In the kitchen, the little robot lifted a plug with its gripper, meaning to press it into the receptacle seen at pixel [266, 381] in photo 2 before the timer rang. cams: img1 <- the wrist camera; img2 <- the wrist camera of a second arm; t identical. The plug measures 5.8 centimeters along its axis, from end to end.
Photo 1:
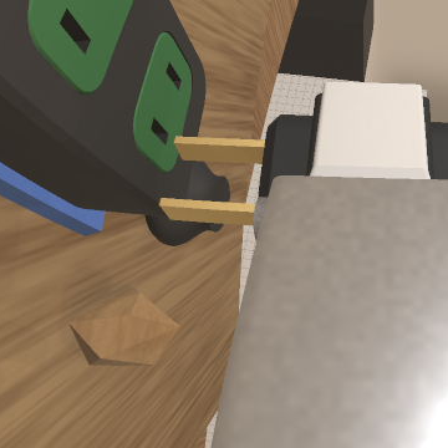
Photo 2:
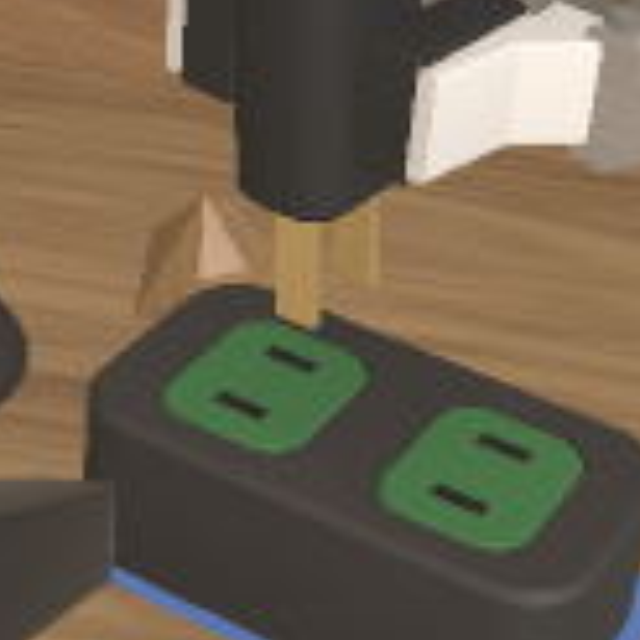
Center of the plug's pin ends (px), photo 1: x=170, y=177
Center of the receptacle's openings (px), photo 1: x=166, y=103
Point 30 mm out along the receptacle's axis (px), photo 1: x=312, y=104
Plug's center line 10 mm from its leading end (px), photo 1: x=221, y=180
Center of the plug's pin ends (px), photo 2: x=326, y=301
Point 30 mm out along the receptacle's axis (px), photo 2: x=286, y=187
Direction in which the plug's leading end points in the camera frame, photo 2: [0.07, 0.87, 0.49]
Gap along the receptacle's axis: 4.3 mm
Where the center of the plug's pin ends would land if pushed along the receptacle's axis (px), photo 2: x=323, y=326
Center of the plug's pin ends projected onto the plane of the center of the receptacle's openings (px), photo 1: x=151, y=176

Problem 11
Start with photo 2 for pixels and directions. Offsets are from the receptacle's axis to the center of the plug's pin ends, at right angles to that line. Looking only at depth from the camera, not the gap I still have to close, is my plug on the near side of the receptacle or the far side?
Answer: It's on the far side.

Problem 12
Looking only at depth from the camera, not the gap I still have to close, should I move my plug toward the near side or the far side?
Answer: Toward the near side.

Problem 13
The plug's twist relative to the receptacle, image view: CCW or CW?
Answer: CW

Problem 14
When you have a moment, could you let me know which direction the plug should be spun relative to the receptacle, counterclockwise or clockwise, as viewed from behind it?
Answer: Counterclockwise

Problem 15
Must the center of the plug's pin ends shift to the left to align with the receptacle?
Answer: Yes
